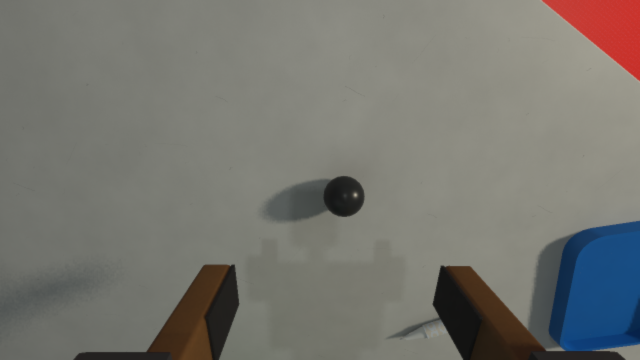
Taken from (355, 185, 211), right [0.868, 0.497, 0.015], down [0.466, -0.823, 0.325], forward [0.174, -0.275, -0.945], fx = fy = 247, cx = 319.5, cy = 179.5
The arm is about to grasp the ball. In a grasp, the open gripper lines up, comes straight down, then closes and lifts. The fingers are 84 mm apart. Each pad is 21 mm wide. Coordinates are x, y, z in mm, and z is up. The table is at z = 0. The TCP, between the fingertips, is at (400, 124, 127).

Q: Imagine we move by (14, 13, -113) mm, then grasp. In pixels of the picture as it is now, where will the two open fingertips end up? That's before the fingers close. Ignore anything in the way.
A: (299, 183) and (397, 184)

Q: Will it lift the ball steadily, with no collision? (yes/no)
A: yes

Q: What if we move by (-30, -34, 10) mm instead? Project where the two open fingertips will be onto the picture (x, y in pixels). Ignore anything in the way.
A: (124, 333) and (335, 333)

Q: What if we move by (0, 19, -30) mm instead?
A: (269, 216) and (432, 218)

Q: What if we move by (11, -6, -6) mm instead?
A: (258, 292) and (440, 292)

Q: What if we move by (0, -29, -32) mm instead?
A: (234, 279) and (379, 279)

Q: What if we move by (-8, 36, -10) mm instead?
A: (261, 196) and (463, 198)

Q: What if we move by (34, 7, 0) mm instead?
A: (316, 303) and (506, 303)

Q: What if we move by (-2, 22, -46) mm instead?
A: (274, 196) and (420, 197)

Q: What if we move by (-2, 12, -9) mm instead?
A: (249, 248) and (439, 249)
